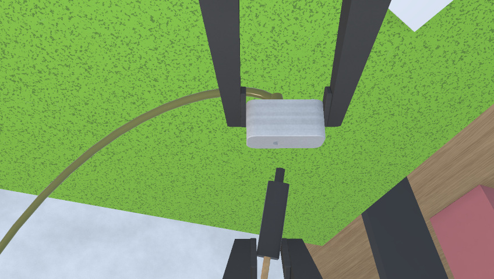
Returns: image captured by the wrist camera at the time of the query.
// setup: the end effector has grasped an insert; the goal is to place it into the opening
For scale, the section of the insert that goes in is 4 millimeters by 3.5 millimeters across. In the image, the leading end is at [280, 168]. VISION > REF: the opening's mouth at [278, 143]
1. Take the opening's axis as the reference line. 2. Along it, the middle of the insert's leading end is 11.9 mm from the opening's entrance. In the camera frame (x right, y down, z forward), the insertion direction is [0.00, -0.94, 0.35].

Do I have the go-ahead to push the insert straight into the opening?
Not yet. Swing the insert's rear end 10.1° right, pivoting on its leading end. Move the insert 1 mm left and 3 mm away from the camera. Then guide it straight in.
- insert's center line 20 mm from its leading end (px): [272, 219]
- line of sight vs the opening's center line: 69.8°
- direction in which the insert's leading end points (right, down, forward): [0.17, -0.92, 0.34]
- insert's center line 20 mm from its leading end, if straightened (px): [282, 220]
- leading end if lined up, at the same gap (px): [279, 170]
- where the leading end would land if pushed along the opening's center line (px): [279, 140]
